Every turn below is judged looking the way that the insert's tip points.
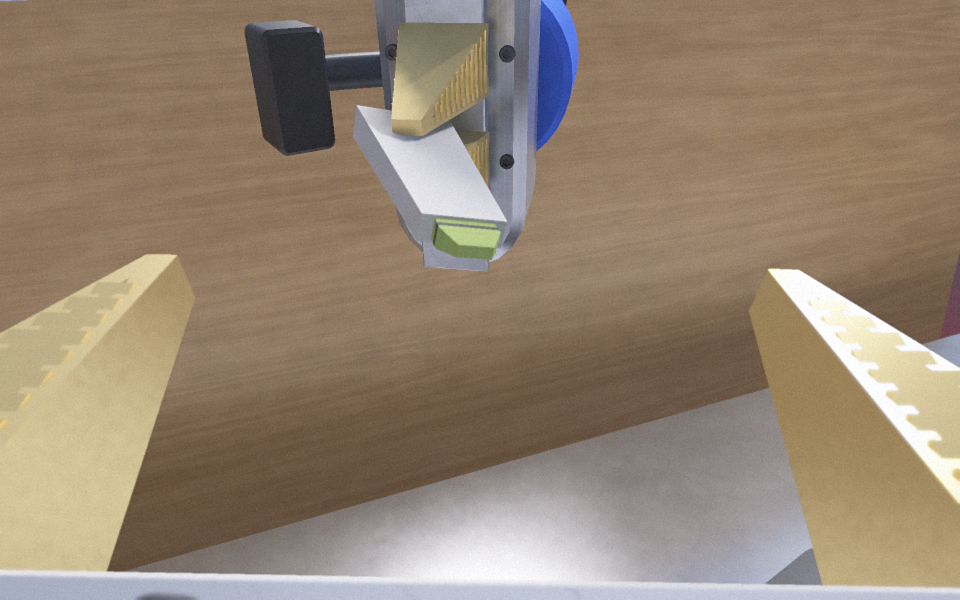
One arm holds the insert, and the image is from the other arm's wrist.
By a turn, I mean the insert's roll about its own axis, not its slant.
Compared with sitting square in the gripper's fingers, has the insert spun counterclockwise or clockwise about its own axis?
counterclockwise
